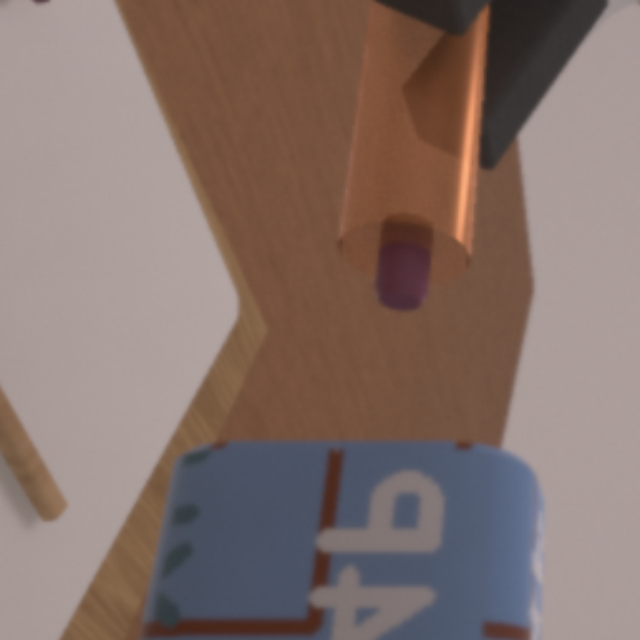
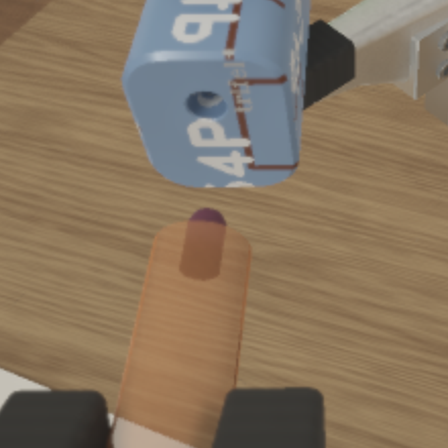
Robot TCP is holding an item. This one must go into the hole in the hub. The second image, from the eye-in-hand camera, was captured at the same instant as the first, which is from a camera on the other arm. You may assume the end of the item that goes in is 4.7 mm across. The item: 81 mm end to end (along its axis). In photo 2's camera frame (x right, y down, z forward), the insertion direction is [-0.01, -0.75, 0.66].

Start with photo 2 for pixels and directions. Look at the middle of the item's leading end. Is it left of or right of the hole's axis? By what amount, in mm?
Right, 3 mm
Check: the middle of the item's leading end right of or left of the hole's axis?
Right
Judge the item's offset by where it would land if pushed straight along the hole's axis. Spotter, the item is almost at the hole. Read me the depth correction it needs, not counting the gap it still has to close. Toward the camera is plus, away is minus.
+3 mm
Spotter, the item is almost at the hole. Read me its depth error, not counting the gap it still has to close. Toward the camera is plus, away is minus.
-3 mm
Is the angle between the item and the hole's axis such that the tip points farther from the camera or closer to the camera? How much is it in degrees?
0 degrees
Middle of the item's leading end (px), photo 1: [400, 302]
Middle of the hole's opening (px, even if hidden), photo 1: [430, 479]
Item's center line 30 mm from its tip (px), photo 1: [427, 39]
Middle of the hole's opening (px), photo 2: [206, 106]
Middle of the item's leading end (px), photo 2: [208, 216]
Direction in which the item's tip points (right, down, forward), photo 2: [-0.01, -0.75, 0.66]
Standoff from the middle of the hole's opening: 16 mm
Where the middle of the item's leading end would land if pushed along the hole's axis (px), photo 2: [224, 124]
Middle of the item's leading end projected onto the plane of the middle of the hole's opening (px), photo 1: [381, 474]
